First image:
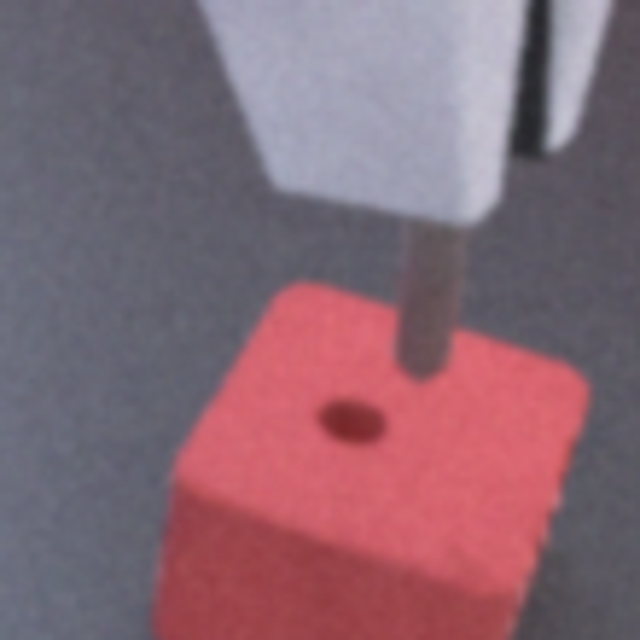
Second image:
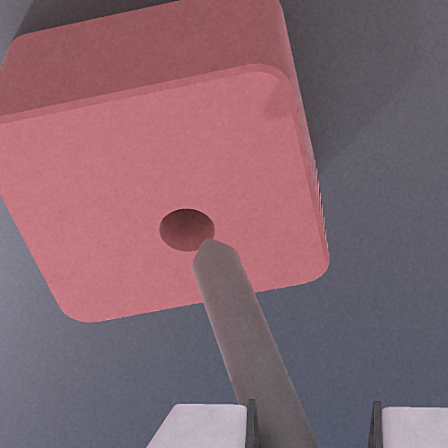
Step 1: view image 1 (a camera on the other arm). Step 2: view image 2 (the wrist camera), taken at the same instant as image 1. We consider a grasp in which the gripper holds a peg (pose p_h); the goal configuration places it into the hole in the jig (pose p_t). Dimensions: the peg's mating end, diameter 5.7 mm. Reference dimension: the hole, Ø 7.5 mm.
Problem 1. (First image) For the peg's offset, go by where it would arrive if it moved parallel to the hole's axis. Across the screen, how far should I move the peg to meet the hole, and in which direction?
5.5 mm to the left
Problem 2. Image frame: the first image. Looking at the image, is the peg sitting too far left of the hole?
No
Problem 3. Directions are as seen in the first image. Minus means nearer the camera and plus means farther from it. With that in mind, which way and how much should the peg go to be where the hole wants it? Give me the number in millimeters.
+5.6 mm
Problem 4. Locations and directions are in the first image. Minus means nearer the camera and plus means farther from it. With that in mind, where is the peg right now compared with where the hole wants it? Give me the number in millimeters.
-5.6 mm
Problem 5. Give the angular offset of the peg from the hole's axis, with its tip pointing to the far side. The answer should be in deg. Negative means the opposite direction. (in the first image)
13
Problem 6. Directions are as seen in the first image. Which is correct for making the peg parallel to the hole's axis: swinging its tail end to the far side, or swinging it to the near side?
Far side
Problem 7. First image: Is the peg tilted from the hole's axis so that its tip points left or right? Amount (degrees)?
Right, 4°
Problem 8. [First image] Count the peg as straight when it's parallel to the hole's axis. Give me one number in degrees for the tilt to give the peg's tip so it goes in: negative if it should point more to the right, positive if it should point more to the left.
+4°
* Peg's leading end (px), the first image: [419, 377]
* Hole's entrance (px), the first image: [352, 421]
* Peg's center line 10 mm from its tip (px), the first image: [427, 308]
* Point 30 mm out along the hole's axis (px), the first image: [405, 176]
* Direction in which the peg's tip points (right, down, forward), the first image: [0.08, 0.63, 0.77]
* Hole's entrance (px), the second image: [187, 230]
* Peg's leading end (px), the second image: [208, 245]
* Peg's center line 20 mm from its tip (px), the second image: [254, 365]
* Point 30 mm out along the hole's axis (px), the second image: [180, 405]
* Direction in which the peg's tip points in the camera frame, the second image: [-0.30, -0.63, 0.72]
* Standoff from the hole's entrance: 11.6 mm
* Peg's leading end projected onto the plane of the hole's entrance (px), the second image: [209, 187]
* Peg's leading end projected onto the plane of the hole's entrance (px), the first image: [397, 467]
